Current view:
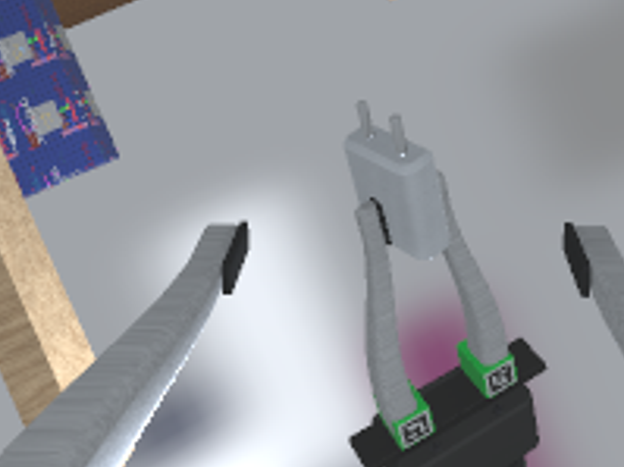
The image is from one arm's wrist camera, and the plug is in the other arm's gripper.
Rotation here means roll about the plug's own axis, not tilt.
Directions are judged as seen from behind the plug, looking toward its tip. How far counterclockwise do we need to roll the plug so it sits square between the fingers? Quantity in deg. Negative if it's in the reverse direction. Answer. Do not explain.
+14

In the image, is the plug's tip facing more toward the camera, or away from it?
Toward

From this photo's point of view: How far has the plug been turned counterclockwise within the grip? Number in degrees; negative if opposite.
+14
